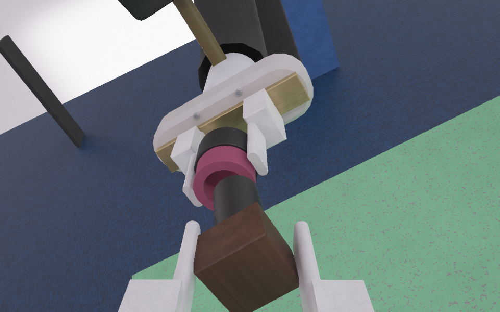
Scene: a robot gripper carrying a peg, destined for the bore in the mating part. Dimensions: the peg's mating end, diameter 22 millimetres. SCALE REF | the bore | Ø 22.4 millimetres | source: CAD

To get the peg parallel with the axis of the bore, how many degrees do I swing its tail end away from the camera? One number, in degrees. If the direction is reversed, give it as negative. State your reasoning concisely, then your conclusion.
If it were straight, the peg would be seen about 36° from end-on
It's seen about 32° from end-on
Its tail end leans 36 - 32 = 4° toward the camera, so its tip points away from the camera
So: 4
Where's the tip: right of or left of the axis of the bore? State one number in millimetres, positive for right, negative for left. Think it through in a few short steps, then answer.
Tip at (235, 195), bore at (224, 188)
Gap along the axis ≈ 14.7 mm
Pushed straight in, it lands at (236, 178)
Its miss has a component of 11.2 px right
Scale that way ≈ 1.92 px/mm
Offset = 11.2 / 1.92 = 5.8 mm
So: 5.8
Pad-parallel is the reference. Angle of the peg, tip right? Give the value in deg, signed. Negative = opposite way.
-7
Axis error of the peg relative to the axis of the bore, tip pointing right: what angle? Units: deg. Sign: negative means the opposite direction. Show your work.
Tip at (235, 195)
50 mm back along its center line: (248, 265)
If it were straight, that would be at (231, 274)
The difference has a component of 15.4 px right
At about 2.72 px/mm, that's 15.4 / 2.72 = 5.7 mm
Its tail end leans asin(5.7 / 50) = 7° that way, so its tip points left
So: -7
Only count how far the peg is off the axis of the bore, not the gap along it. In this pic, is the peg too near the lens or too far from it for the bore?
Too near
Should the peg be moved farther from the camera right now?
Yes
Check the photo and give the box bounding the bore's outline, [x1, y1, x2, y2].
[203, 170, 245, 204]
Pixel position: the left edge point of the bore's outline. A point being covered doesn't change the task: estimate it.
(203, 186)
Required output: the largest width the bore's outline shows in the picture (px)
43 px
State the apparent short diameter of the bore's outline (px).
35 px
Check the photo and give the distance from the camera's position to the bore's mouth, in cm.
20.1 cm
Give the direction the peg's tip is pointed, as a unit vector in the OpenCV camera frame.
[-0.12, -0.43, 0.90]
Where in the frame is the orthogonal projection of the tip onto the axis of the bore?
(222, 205)
